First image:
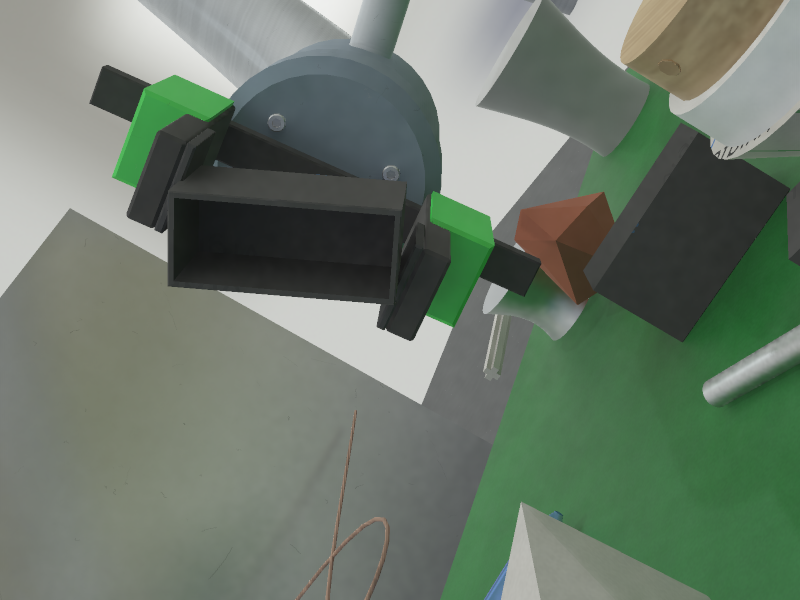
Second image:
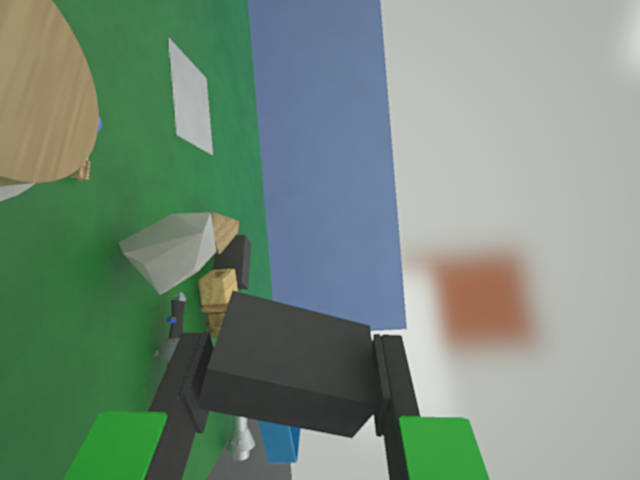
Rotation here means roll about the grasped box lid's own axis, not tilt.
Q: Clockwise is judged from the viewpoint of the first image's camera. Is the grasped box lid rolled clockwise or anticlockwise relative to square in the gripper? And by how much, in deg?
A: anticlockwise, 20°

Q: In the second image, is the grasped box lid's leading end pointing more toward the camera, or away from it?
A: away

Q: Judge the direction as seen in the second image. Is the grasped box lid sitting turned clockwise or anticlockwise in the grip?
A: clockwise

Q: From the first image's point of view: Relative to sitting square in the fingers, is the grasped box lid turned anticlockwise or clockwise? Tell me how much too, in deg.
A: anticlockwise, 20°

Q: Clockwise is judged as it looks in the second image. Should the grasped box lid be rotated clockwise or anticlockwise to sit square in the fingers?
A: anticlockwise
